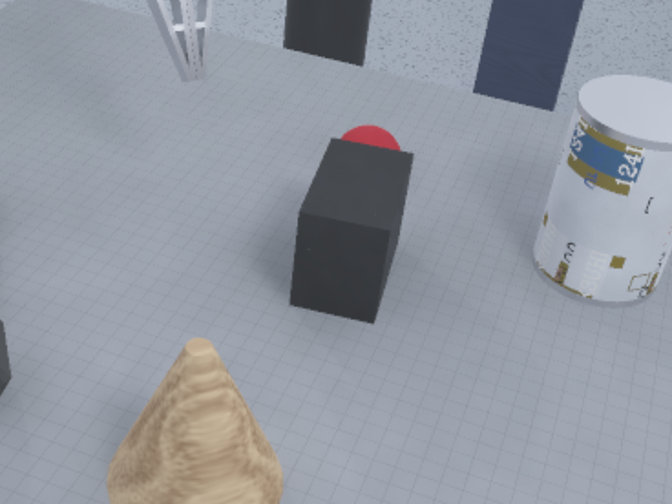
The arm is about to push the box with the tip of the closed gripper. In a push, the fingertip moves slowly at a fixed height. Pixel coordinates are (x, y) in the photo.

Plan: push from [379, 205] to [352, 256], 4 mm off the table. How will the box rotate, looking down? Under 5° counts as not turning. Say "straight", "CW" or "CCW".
straight
